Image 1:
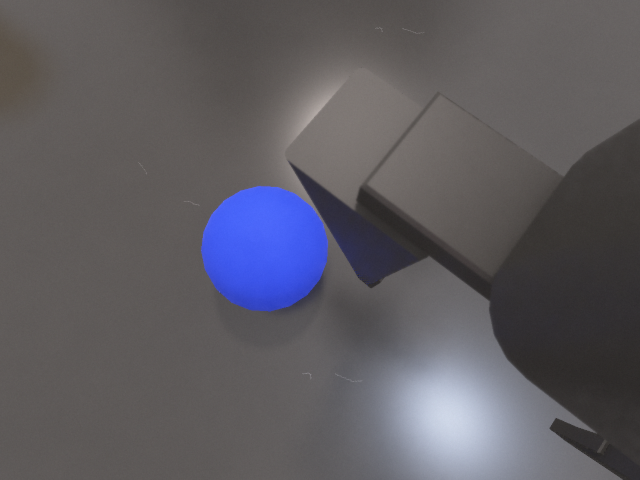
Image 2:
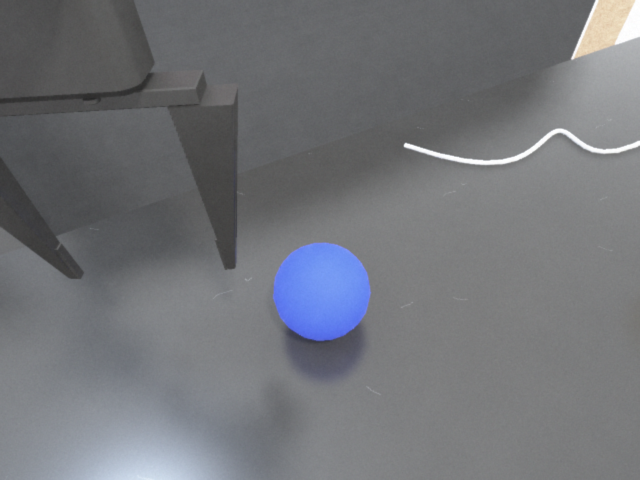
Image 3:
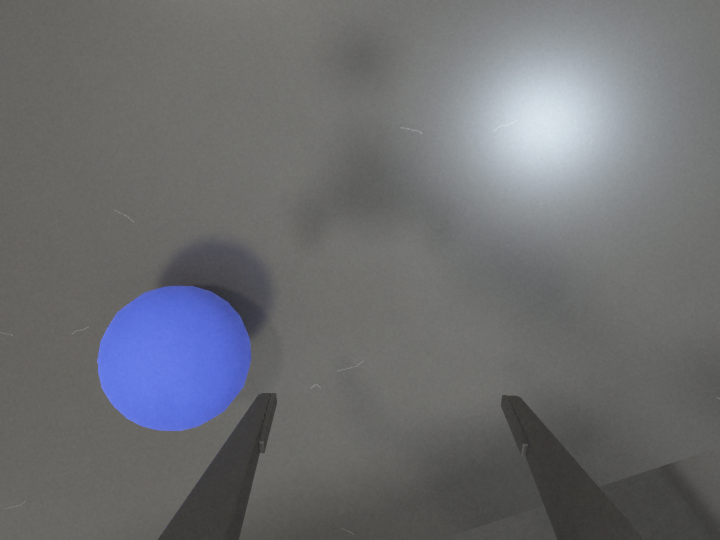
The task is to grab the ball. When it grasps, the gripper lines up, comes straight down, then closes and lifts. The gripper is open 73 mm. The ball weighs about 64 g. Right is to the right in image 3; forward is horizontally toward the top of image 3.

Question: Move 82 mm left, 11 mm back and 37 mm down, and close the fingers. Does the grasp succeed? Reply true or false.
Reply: true

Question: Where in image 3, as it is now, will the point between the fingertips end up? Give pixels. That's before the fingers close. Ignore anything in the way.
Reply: (181, 361)
